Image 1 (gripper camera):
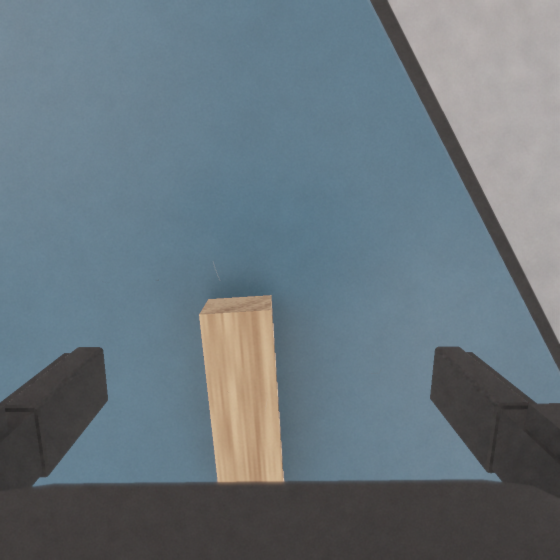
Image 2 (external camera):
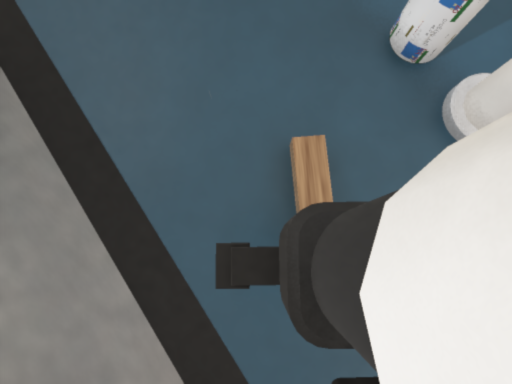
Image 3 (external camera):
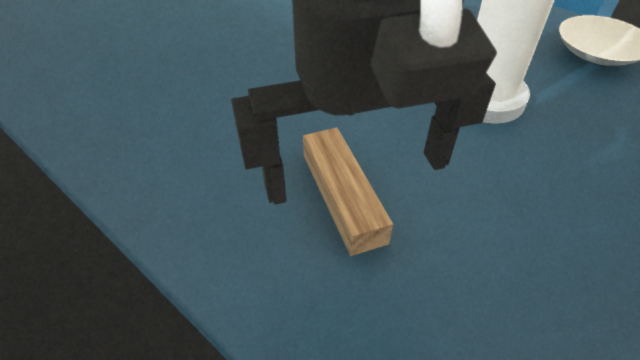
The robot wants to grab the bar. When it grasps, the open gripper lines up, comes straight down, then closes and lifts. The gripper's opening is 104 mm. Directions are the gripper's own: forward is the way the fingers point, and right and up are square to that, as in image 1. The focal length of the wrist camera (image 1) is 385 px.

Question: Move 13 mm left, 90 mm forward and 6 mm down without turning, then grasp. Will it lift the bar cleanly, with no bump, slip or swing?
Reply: Yes
